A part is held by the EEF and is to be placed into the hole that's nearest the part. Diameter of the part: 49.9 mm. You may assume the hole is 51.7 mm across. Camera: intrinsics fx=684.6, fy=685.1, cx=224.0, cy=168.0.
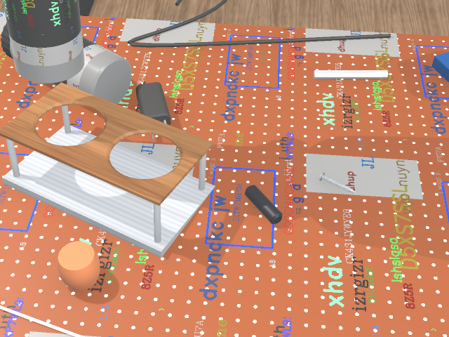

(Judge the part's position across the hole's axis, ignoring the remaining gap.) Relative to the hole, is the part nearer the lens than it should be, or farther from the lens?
Farther

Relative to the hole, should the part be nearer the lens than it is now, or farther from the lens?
Nearer

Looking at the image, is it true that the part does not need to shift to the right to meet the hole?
No
